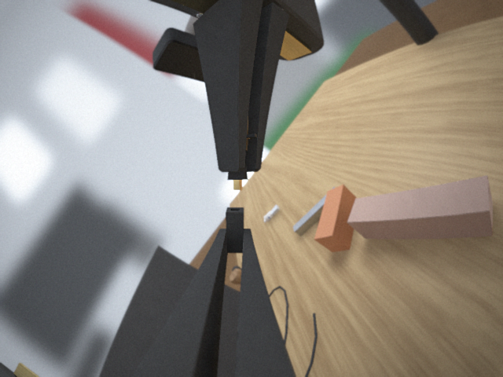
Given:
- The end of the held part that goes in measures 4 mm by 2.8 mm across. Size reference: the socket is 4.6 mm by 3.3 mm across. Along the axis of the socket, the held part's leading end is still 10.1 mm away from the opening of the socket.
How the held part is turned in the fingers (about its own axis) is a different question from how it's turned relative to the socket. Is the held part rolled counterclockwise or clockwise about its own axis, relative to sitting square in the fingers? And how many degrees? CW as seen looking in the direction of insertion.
Can't tell exactly from this view: probably between 17° clockwise and 39° counterclockwise. A closer look or another angle would help.
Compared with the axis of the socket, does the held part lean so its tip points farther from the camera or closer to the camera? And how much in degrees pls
Hard to tell from this view: somewhere between 38° closer and 6° closer. A closer look or another angle would help.
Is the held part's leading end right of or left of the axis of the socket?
Right
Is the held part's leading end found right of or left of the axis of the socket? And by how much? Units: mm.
2 mm right
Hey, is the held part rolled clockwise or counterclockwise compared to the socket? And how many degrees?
Unclear from this view: probably between 75° clockwise and 18° clockwise. A closer look or another angle would help.
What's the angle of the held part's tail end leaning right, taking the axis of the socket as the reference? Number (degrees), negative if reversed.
0
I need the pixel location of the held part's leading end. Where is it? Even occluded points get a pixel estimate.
(237, 190)
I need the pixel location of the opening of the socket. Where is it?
(234, 209)
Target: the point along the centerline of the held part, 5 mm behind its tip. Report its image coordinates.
(237, 180)
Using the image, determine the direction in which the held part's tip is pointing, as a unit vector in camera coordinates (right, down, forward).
[0.01, 1.00, 0.02]
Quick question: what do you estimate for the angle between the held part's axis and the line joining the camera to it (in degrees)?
88
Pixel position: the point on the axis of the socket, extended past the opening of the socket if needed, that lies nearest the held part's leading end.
(234, 190)
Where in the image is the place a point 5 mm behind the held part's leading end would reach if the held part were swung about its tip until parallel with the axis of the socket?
(237, 180)
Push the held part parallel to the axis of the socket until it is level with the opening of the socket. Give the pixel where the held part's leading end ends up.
(238, 209)
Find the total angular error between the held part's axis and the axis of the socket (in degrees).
14
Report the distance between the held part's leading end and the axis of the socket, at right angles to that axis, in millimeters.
2
